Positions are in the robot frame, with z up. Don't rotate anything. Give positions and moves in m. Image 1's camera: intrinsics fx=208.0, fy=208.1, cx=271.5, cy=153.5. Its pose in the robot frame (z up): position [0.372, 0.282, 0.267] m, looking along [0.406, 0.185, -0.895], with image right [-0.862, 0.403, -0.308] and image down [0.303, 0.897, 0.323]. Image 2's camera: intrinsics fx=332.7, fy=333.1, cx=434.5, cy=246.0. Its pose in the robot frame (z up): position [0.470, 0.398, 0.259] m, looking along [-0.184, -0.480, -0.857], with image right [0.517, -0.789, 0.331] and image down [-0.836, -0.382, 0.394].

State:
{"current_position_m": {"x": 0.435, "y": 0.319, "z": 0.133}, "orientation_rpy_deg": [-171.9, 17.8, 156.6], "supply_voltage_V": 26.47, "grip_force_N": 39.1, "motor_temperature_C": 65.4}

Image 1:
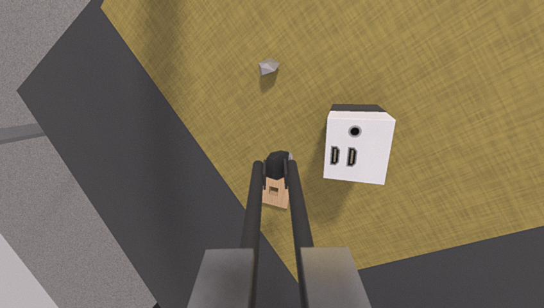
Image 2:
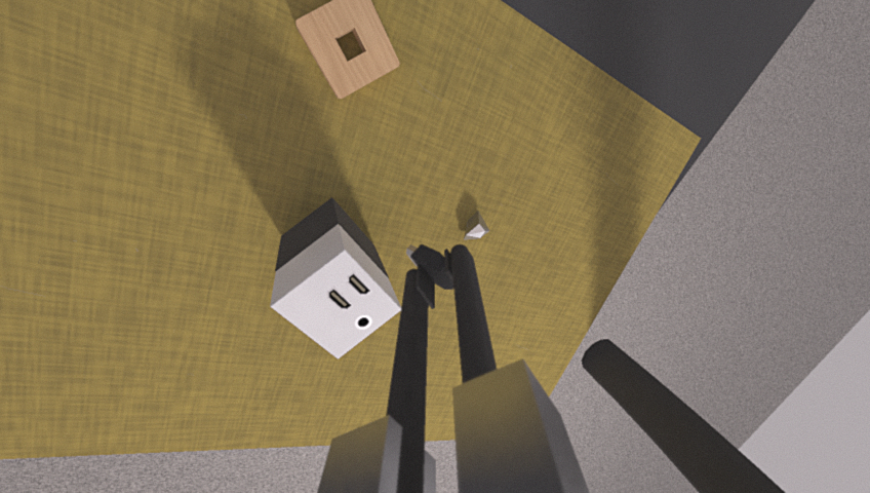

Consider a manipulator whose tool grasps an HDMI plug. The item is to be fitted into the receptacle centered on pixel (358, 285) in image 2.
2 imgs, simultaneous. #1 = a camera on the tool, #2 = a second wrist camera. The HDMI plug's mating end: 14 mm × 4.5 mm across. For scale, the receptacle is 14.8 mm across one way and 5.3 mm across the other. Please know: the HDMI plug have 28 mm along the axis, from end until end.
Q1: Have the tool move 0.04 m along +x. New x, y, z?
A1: {"x": 0.475, "y": 0.319, "z": 0.133}

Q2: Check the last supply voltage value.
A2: 26.47 V
